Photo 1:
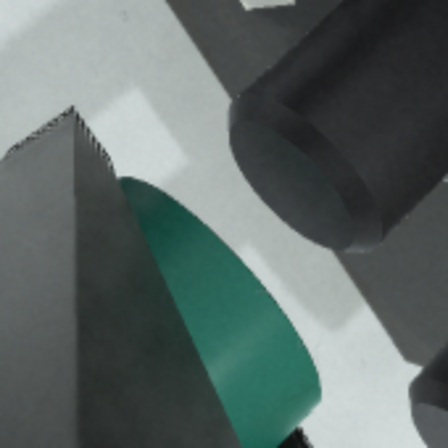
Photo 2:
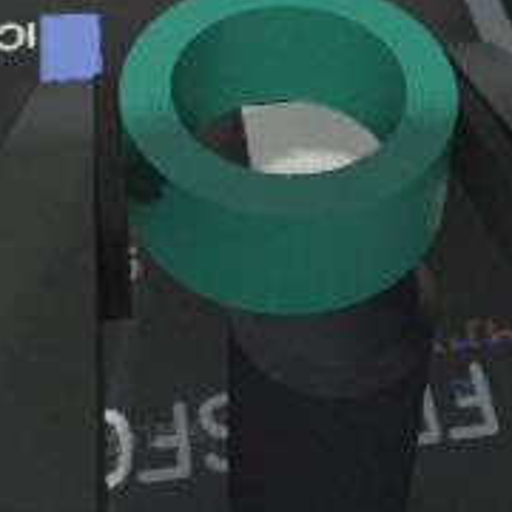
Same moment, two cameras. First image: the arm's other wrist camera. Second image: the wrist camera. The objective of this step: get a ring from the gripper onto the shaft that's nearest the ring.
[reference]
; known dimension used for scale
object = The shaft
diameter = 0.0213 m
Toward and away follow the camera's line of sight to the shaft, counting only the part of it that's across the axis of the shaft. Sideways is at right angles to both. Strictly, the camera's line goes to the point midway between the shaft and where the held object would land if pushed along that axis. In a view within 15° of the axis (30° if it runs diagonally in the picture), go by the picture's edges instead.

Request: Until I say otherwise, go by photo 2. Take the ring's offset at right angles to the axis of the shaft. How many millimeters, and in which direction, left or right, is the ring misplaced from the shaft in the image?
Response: 5 mm, left
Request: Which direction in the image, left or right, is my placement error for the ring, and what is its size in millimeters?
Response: Left, 5 mm
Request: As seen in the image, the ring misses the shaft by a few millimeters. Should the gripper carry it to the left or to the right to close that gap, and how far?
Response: To the right, 5 mm
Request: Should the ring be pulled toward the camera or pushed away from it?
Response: pulled
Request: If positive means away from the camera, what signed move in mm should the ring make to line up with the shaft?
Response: -3 mm
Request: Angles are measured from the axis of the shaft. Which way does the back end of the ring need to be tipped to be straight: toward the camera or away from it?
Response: The back end needs to be tipped toward the camera.
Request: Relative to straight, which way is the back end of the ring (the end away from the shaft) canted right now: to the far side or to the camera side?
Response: Far side
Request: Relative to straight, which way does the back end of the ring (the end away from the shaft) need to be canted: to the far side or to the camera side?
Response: Camera side
